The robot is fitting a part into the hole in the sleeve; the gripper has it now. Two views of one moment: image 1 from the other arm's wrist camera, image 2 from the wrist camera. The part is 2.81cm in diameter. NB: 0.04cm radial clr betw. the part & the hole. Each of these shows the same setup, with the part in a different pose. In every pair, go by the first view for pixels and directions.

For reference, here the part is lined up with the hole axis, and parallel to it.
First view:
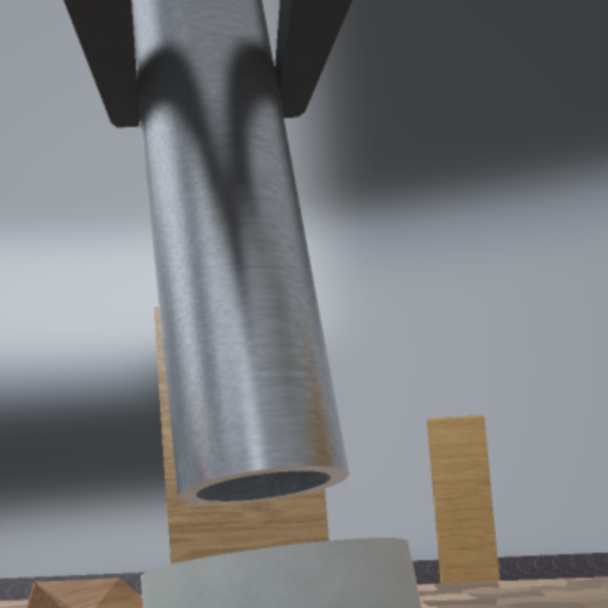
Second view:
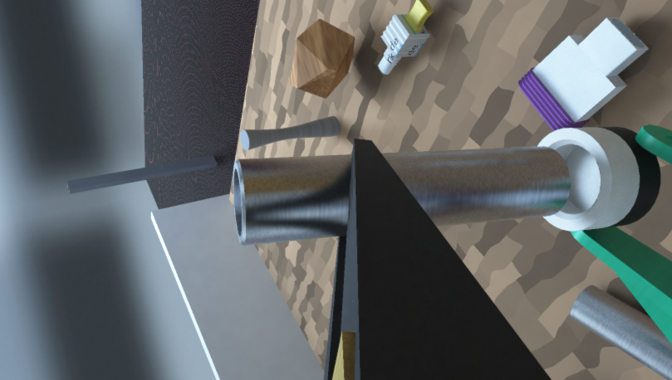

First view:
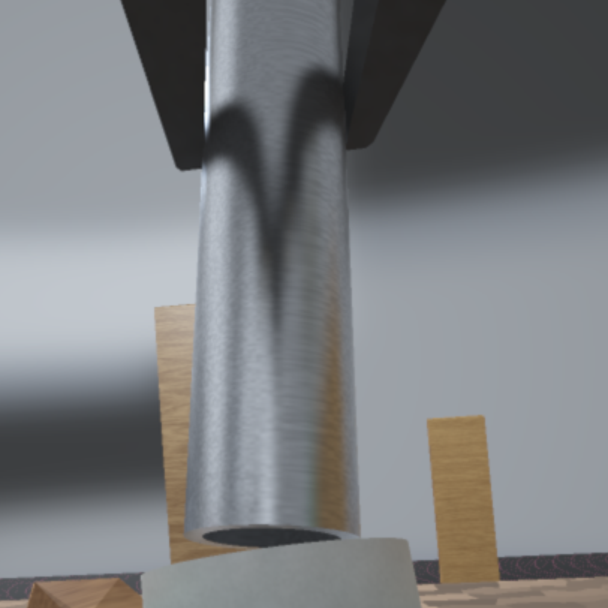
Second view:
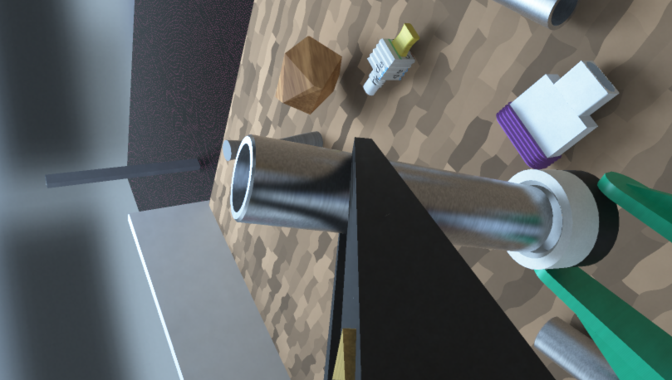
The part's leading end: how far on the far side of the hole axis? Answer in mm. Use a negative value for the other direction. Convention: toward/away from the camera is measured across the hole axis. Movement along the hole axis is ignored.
0
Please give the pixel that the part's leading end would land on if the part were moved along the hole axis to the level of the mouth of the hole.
[274, 560]

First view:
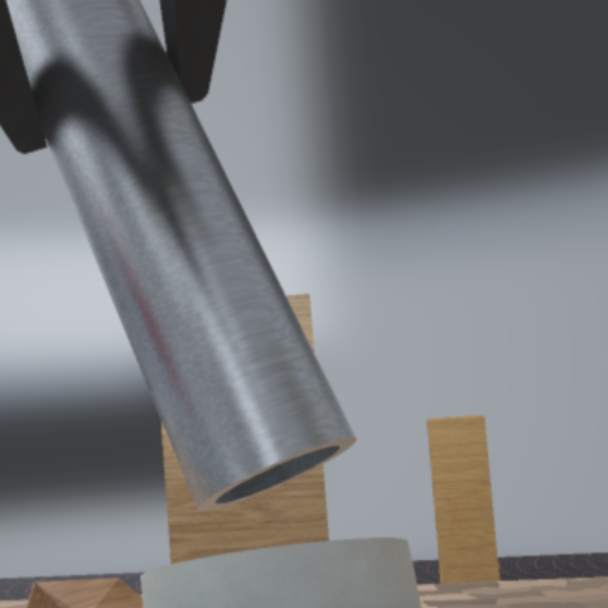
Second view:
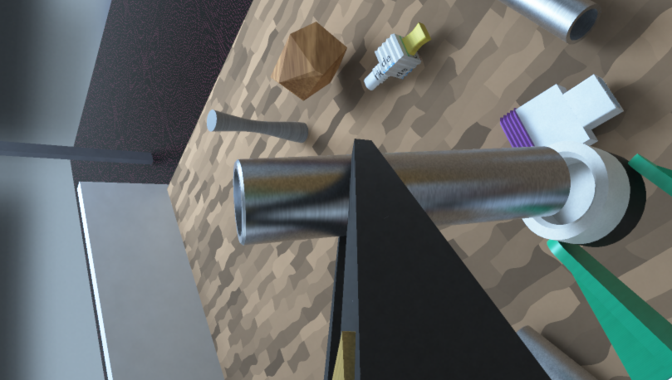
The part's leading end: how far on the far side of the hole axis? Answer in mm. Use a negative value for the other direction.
-1
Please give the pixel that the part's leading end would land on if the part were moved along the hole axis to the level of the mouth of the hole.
[290, 557]

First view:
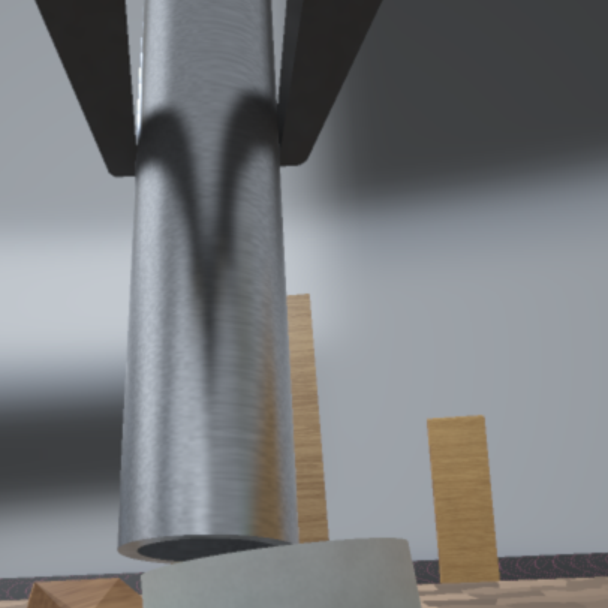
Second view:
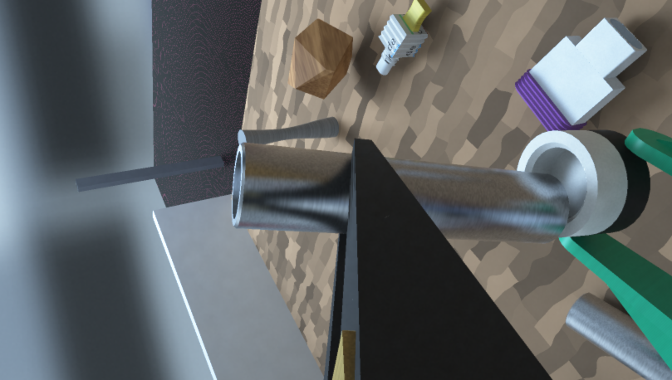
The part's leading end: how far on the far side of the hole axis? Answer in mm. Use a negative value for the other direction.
-3
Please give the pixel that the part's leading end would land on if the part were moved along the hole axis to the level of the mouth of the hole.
[210, 567]

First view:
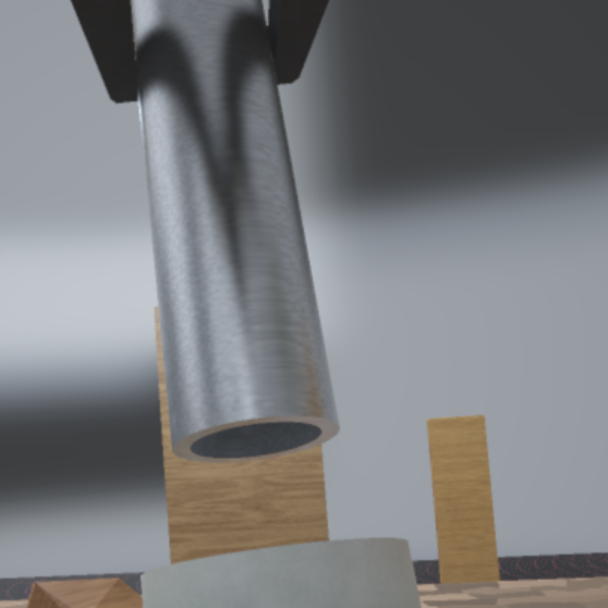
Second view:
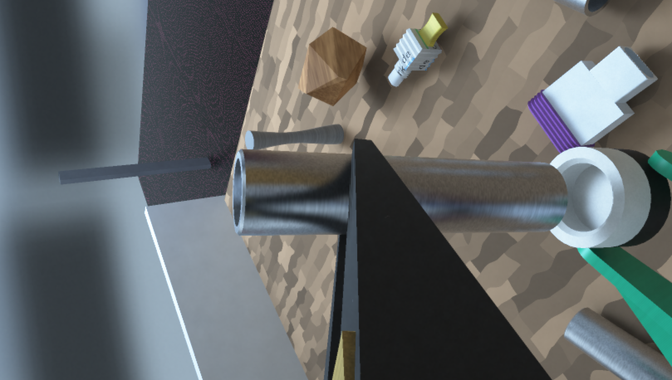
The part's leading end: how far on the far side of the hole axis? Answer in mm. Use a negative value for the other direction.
0
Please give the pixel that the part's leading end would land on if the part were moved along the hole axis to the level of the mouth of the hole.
[272, 560]

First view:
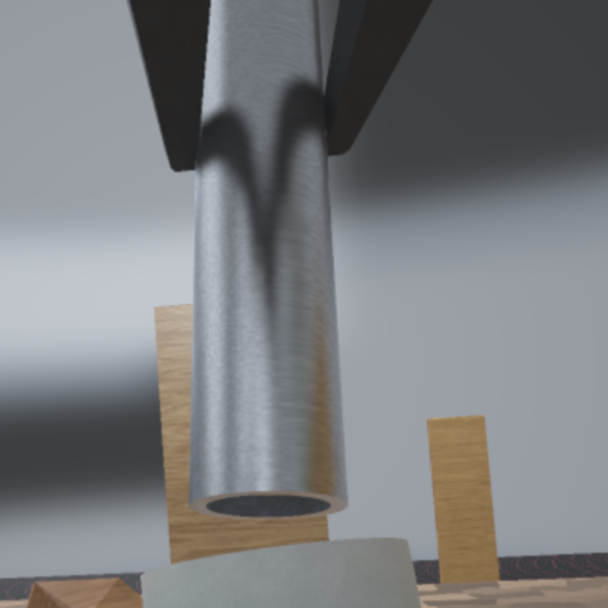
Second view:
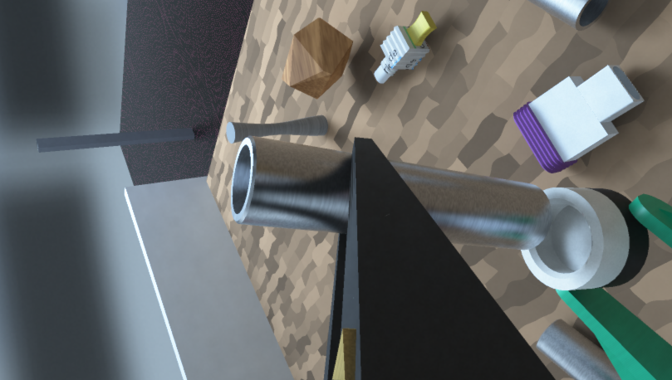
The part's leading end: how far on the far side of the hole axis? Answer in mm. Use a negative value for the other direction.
12
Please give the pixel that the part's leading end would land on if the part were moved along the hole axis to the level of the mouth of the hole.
[276, 566]
